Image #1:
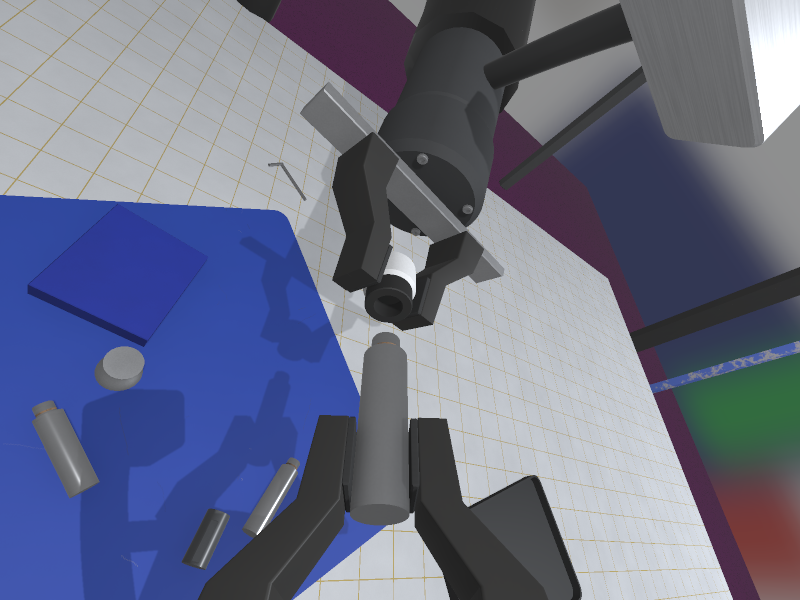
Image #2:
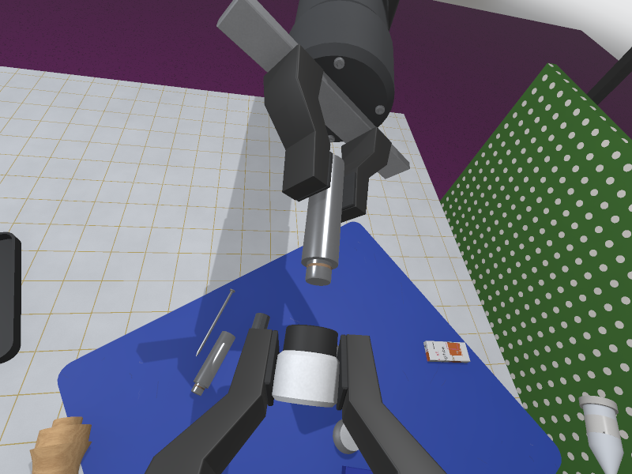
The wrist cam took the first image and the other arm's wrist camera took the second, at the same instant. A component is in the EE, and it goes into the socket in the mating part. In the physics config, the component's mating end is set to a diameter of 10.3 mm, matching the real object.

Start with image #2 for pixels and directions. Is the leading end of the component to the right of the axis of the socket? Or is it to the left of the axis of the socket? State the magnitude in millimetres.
0 mm
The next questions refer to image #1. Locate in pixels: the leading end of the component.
(386, 340)
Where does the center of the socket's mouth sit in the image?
(388, 306)
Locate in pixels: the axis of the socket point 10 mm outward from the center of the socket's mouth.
(387, 324)
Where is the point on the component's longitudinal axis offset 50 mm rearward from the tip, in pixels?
(380, 481)
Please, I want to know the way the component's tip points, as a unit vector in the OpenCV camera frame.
[0.00, -0.68, 0.74]
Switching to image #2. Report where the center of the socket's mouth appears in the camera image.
(312, 329)
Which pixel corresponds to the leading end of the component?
(317, 282)
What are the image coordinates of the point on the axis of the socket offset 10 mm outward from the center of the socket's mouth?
(315, 303)
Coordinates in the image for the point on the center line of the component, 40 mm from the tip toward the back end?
(325, 196)
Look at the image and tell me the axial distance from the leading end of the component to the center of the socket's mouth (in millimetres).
18 mm
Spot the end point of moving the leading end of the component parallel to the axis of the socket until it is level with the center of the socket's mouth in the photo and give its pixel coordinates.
(312, 329)
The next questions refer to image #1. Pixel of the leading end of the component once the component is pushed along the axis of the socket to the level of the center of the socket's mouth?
(388, 306)
